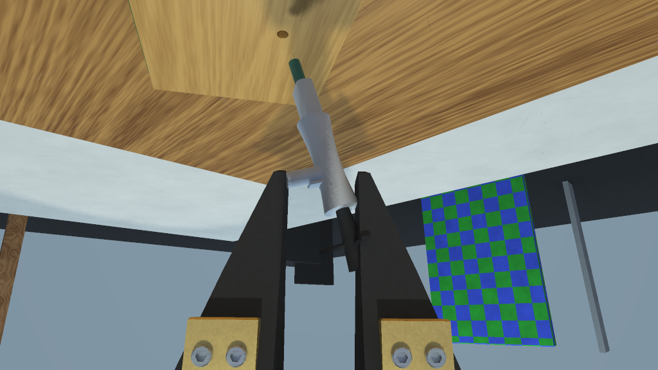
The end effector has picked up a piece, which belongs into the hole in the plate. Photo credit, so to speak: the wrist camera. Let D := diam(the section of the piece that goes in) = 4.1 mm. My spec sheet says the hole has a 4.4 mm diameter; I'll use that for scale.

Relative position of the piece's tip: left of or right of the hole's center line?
right
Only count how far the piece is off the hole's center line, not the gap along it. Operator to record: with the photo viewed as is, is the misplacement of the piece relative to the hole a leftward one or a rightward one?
Rightward
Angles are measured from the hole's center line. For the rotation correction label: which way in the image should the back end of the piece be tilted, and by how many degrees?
Left, 16°
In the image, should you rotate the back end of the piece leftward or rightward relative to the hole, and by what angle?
Leftward, 16°
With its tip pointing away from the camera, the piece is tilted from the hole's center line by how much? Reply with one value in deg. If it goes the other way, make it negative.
2
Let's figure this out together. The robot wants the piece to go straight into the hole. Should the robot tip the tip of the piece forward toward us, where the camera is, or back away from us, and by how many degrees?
Forward toward us, 2 degrees.
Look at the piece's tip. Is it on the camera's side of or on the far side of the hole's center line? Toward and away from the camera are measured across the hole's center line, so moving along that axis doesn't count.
camera's side
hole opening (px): (282, 34)
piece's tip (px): (294, 62)
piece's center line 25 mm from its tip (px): (314, 123)
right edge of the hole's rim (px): (288, 34)
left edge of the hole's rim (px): (276, 34)
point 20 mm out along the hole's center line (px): (282, 80)
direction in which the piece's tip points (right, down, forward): [-0.29, -0.91, 0.30]
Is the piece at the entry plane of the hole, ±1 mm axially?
no
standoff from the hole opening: 15.4 mm
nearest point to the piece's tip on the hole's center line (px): (282, 69)
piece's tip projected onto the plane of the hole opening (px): (294, 26)
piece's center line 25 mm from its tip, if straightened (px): (293, 126)
